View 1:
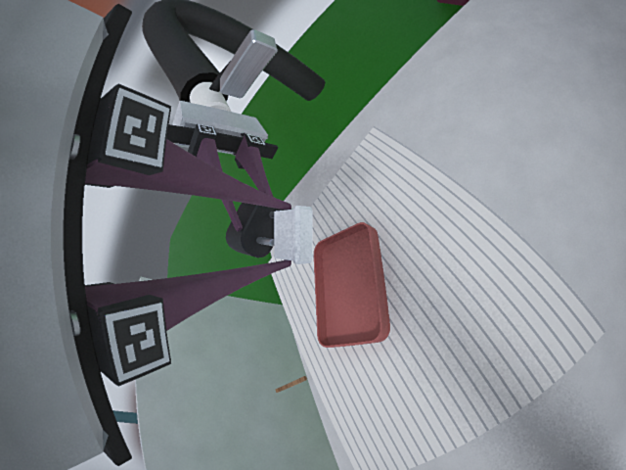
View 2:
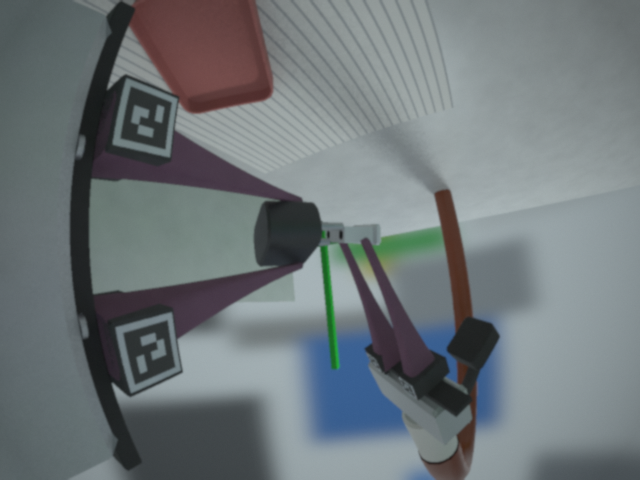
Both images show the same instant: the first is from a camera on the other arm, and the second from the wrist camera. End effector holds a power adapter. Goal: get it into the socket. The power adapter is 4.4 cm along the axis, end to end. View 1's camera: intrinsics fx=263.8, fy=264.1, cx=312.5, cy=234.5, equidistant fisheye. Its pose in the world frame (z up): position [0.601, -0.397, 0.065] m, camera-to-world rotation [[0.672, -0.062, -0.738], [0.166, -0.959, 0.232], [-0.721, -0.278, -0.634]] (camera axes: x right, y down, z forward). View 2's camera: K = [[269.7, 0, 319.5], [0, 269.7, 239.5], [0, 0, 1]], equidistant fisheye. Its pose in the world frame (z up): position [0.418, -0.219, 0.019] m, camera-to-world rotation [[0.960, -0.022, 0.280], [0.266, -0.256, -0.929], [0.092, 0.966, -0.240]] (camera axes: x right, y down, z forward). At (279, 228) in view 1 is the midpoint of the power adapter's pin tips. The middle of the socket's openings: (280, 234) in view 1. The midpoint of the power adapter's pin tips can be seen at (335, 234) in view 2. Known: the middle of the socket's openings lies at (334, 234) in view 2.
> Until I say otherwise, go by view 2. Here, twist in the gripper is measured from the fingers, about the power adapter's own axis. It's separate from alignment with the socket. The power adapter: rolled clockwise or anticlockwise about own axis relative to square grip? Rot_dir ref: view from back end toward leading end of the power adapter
anticlockwise
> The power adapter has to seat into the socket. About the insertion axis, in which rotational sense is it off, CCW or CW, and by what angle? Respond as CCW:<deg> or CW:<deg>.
CCW:28
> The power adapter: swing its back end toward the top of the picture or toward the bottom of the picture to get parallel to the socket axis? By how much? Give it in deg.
0°
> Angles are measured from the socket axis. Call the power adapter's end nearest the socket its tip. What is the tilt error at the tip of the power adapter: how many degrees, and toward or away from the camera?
4° away from the camera
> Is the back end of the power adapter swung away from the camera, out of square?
No
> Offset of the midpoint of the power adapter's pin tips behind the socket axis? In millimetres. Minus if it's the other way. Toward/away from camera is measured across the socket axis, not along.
-4
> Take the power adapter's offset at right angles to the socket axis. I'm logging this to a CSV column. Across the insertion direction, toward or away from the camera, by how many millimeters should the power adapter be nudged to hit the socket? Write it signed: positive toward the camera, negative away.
-4
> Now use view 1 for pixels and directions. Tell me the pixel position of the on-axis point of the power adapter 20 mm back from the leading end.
(262, 227)
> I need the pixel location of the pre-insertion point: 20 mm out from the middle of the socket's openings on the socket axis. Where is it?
(263, 234)
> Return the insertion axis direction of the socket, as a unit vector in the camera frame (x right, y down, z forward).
[0.67, 0.00, -0.74]
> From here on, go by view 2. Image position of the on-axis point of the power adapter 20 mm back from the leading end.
(302, 234)
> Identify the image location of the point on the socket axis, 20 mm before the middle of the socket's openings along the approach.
(301, 235)
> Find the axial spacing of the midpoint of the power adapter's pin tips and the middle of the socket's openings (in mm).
1
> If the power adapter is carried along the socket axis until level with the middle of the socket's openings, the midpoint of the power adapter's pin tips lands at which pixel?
(336, 234)
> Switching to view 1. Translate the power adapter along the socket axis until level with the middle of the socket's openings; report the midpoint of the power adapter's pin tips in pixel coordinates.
(280, 228)
